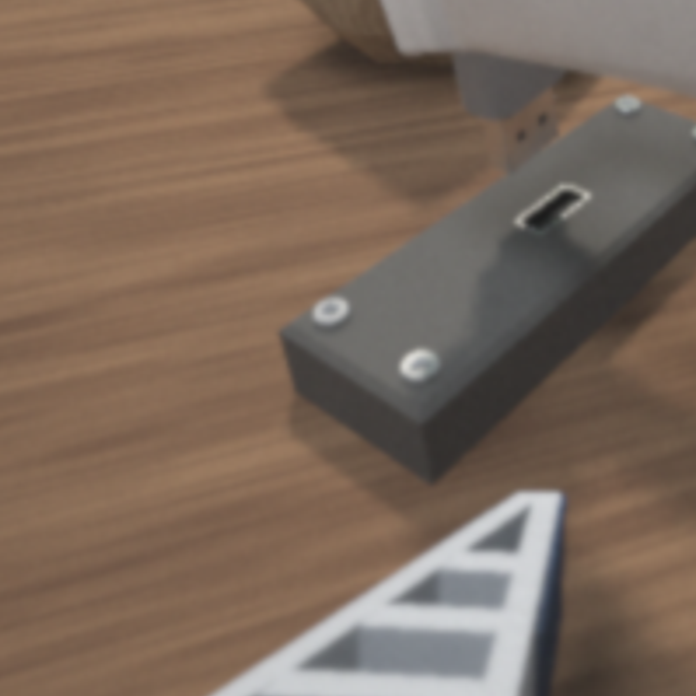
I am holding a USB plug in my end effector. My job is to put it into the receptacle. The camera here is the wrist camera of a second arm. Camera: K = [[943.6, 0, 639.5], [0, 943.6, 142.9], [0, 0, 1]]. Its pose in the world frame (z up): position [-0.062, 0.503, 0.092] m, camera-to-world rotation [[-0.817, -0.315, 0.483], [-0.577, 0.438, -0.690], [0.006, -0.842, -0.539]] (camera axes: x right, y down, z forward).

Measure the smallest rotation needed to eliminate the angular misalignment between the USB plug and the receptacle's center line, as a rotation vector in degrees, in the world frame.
[6, 0, 0]

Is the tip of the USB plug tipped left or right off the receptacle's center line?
Right

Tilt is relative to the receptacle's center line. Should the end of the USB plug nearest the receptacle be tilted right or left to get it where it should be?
left

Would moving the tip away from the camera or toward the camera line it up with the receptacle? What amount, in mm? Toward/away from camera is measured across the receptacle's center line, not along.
Toward, 1.4 mm

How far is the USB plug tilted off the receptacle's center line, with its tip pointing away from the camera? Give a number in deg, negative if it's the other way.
5
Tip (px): [526, 151]
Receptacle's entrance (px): [553, 208]
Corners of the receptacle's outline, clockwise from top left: [517, 221], [565, 185], [588, 195], [540, 232]
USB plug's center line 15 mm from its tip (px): [512, 73]
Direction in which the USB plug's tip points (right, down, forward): [0.06, 0.79, 0.61]
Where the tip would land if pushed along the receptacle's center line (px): [529, 205]
